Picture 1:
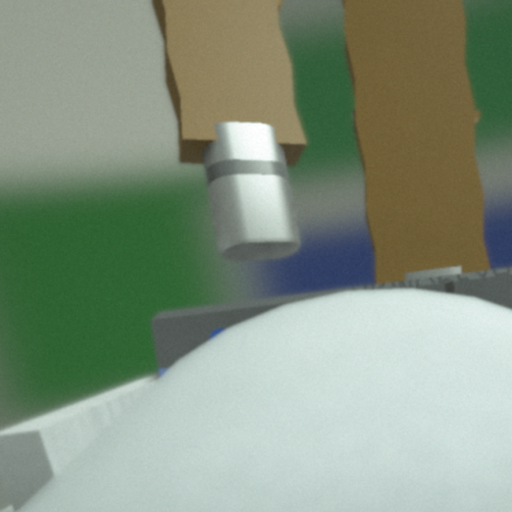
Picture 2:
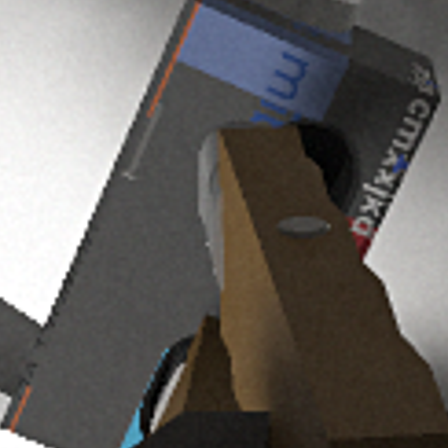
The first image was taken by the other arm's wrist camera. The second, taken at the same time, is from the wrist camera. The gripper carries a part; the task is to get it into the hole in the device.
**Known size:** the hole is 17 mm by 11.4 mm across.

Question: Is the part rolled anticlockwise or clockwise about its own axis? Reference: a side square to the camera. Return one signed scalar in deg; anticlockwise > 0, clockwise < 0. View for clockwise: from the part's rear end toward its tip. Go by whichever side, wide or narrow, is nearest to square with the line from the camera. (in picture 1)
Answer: 16
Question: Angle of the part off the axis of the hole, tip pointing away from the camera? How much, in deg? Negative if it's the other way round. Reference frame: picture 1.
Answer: -9
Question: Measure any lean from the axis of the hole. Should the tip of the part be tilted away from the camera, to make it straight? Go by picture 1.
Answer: Yes
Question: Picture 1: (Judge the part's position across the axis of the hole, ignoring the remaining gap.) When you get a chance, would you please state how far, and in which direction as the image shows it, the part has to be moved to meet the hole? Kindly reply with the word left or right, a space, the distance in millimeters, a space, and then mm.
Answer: right 2.1 mm
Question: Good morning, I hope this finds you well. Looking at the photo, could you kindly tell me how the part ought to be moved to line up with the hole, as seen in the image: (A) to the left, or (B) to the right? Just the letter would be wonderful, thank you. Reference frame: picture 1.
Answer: B
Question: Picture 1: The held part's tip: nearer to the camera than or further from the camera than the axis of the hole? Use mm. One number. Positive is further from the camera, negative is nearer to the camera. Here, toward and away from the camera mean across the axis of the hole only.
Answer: -7.2
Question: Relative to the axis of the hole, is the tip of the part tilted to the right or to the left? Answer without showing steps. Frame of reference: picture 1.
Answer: Right
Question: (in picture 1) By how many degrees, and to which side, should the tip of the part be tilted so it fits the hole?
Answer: 2° to the left
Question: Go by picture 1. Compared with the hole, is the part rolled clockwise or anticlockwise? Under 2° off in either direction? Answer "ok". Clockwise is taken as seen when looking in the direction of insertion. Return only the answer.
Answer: Anticlockwise
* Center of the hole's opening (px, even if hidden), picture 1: (280, 307)
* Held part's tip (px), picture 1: (261, 251)
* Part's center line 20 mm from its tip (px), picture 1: (242, 146)
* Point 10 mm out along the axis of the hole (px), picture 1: (273, 256)
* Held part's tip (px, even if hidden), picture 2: (240, 181)
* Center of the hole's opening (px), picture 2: (298, 192)
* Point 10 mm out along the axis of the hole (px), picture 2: (295, 216)
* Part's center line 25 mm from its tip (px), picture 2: (265, 251)
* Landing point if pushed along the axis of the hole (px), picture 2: (245, 159)
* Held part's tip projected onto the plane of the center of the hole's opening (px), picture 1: (268, 305)
